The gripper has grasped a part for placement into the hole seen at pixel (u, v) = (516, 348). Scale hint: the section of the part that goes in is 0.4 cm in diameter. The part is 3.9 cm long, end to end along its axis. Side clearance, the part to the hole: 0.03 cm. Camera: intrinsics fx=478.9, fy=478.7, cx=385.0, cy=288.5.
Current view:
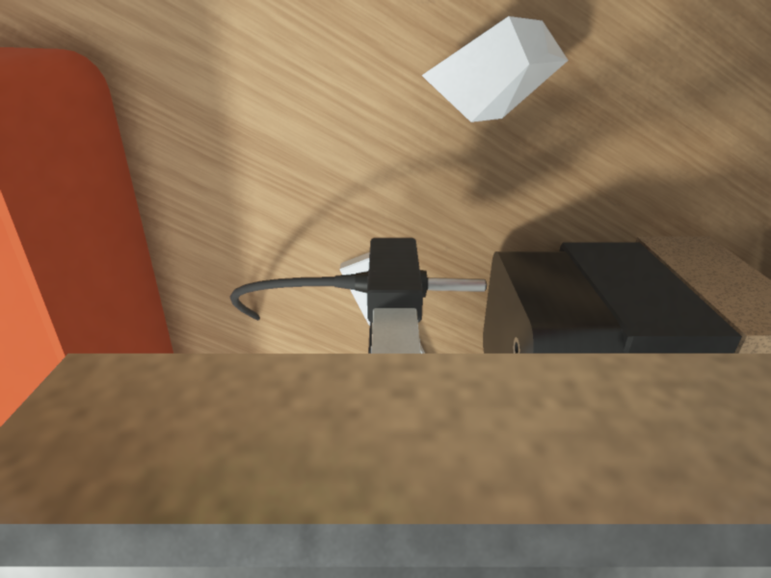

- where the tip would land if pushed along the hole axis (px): (526, 285)
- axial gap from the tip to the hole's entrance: 12 mm
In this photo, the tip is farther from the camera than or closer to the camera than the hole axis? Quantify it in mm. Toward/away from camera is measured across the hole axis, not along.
closer, 11 mm
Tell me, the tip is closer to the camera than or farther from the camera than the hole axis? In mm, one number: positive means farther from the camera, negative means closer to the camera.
-11
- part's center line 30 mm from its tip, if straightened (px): (385, 285)
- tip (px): (485, 285)
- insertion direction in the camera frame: [1.00, 0.00, 0.00]
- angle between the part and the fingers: 89°
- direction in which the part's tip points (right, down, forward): [1.00, 0.03, 0.03]
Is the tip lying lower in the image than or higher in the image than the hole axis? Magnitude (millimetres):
higher, 20 mm
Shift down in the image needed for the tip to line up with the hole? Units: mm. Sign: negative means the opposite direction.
+20
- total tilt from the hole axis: 2°
